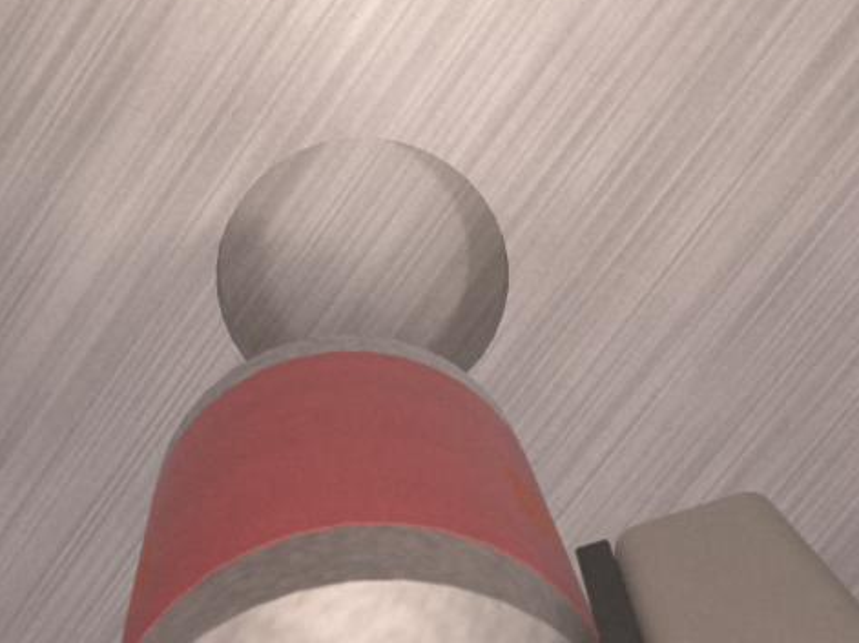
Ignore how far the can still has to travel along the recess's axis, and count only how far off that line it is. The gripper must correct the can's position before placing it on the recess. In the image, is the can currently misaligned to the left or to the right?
To the left

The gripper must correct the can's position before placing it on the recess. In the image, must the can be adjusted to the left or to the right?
To the right

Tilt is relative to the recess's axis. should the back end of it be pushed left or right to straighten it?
left

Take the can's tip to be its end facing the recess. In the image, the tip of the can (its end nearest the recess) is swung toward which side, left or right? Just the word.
left

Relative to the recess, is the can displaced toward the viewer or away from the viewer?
Toward the viewer

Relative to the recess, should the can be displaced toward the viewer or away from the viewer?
Away from the viewer

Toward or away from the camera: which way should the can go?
Away from the camera
